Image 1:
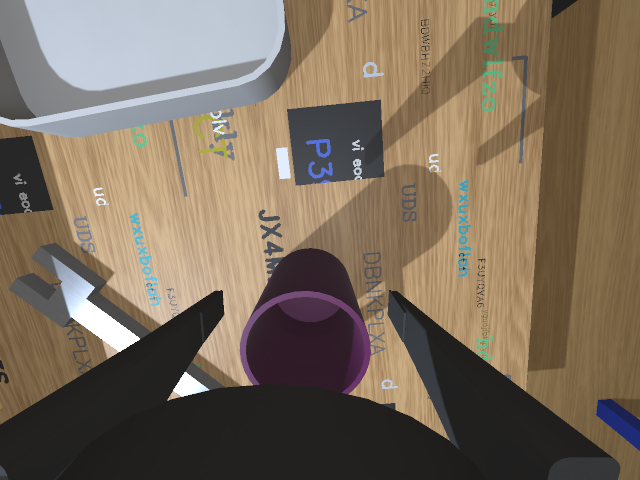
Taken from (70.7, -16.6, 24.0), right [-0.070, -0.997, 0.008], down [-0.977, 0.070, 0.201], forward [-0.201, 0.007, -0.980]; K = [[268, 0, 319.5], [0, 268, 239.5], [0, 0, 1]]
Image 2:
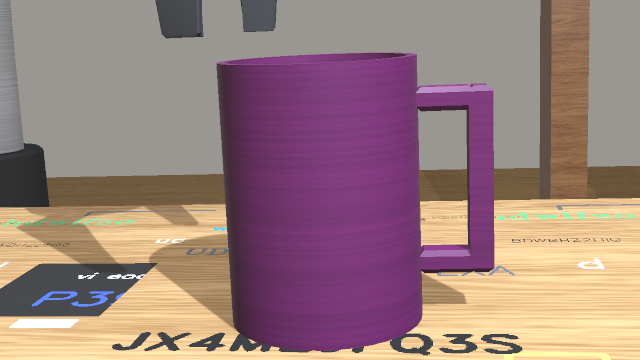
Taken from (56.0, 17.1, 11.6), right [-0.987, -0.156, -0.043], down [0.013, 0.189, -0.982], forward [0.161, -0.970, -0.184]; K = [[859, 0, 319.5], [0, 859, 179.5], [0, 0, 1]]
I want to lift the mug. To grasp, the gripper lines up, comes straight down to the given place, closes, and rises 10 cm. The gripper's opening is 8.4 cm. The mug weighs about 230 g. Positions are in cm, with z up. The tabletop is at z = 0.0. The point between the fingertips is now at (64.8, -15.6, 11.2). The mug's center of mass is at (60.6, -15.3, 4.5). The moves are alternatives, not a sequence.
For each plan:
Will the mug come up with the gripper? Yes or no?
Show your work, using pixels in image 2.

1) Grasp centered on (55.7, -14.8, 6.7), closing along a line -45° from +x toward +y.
Open fingertips: (393, 138) and (559, 159)
Their height above the table: 6.7 cm
Way in: a finger hits the mug at (385, 53).
Answer: No

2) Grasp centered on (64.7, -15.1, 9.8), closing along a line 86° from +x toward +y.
Open fingertips: (186, 79) and (259, 64)
Their height above the table: 9.8 cm
Way in: clear.
The fingers overlap it by 0.3 cm from their tips.
They meet a corner or a slope.
That's too steep for friction to hold.
Answer: No

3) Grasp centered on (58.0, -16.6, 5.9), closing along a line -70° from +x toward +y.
Open fingertips: (380, 147) and (442, 180)
Their height above the table: 5.9 cm
Way in: clear.
The fingers overlap it by 4.3 cm from their tips.
Width at the pads: 4.2 cm
Once gripped, the pads press on it head-on.
Weight: about 230 g
Center of mass: (339, 205), 2.8 cm horizontally from the middle of where it's gripped
The pads can hold that.
Answer: Yes

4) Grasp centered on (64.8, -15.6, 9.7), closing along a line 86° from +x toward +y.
Open fingertips: (188, 81) and (260, 66)
Their height above the table: 9.7 cm
Way in: clear.
The fingers overlap it by 0.5 cm from their tips.
They meet a corner or a slope.
That's too steep for friction to hold.
Answer: No

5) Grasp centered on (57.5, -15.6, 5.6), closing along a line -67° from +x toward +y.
Open fingertips: (385, 159) and (462, 195)
Their height above the table: 5.6 cm
Way in: clear.
The fingers overlap it by 4.6 cm from their tips.
Width at the pads: 4.6 cm
Once gripped, the pads press on it head-on.
Weight: about 230 g
Center of mass: (339, 205), 2.8 cm horizontally from the middle of where it's gripped
The pads can hold that.
Answer: Yes

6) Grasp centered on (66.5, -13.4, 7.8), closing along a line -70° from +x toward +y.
Open fingertips: (170, 119) and (174, 146)
Their height above the table: 7.8 cm
Way in: clear.
Between the pads: nothing. They close 1.1 cm to the side of it.
Answer: No
